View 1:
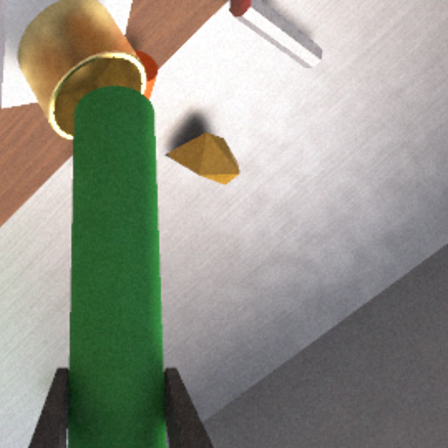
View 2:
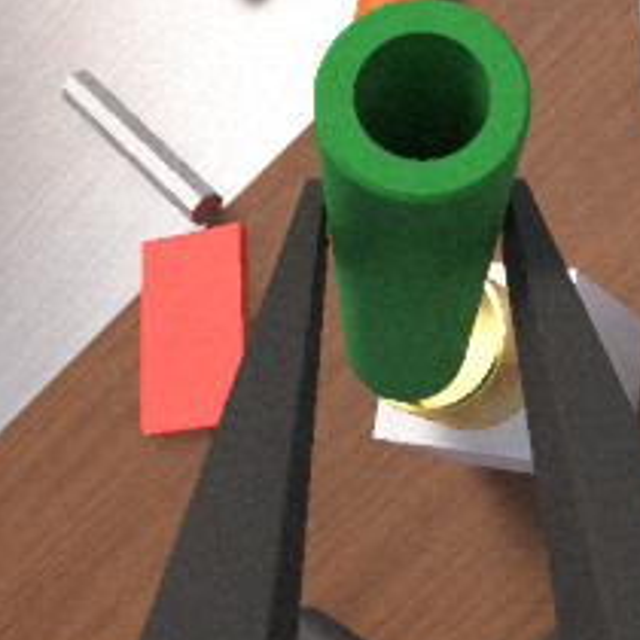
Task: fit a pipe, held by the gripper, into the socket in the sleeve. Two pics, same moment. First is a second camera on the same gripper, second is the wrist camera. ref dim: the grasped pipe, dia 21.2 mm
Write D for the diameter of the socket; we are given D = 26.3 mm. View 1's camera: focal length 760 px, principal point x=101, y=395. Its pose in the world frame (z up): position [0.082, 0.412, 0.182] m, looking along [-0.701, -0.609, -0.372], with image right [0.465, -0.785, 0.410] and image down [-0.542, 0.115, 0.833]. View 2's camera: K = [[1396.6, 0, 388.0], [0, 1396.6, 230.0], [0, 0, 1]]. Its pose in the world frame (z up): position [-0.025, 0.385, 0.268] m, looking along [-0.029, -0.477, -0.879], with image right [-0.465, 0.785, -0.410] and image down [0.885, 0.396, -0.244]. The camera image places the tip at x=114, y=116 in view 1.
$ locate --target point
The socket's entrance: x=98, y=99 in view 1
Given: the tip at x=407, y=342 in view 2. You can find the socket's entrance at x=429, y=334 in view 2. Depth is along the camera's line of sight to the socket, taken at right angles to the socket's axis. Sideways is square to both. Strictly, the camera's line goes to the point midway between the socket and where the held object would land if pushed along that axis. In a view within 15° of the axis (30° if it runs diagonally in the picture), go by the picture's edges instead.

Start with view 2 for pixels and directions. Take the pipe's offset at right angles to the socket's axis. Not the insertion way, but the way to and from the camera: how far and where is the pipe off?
1.4 mm too close to the camera
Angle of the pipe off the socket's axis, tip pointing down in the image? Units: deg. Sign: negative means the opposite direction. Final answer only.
12
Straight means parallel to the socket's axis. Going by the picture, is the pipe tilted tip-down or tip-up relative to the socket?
tip-down
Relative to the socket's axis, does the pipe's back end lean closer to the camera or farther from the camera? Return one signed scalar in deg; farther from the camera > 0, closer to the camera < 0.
-21
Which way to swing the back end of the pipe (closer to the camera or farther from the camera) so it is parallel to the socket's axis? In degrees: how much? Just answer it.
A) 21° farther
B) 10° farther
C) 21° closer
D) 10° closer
A
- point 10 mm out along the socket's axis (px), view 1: x=113, y=124
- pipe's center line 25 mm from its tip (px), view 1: x=114, y=194
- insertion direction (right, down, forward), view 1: [-0.41, -0.83, 0.37]
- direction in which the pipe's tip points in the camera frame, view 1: [0.00, -0.92, 0.39]
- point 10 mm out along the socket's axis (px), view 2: x=407, y=324
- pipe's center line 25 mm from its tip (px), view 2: x=409, y=309
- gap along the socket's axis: 10.2 mm
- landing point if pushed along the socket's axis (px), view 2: x=429, y=352
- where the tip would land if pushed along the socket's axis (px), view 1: x=98, y=90
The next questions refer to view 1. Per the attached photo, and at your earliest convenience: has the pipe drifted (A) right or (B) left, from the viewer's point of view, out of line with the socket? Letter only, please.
A
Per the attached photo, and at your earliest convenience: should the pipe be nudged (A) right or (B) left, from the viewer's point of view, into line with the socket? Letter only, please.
B
